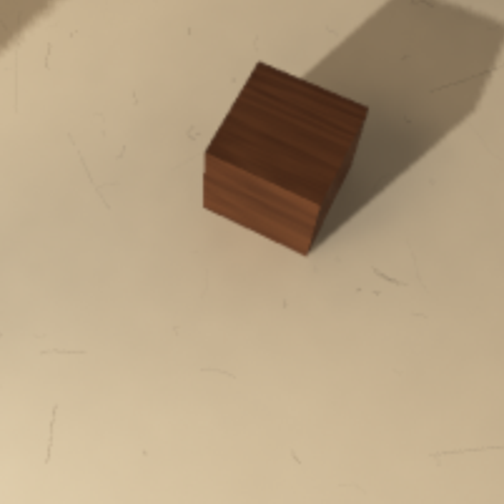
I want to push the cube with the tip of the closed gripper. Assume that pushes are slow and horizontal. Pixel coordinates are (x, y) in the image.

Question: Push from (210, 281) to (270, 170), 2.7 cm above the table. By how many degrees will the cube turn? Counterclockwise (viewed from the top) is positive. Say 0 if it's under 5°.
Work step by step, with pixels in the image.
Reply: In the image, it goes mostly up.
The center of mass is at (282, 159). Projected to the push's height, it's at (284, 149).
The push's line passes through the center of mass.
Pushing up, through the center of mass, slides it with almost no turn.
Answer: 0
